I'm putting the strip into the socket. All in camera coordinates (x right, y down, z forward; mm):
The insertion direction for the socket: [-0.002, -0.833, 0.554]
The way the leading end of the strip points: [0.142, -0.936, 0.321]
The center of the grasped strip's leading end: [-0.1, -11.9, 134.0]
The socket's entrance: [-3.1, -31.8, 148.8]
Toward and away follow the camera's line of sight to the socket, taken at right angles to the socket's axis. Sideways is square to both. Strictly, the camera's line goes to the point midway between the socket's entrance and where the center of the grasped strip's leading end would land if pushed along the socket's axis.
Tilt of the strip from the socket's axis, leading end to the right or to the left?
Right
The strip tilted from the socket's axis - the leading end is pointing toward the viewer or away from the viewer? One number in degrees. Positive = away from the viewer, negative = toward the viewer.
-15
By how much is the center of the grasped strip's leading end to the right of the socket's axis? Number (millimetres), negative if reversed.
3
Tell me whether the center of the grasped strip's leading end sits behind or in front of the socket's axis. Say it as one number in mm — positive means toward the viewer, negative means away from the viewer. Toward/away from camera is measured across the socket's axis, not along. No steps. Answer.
1
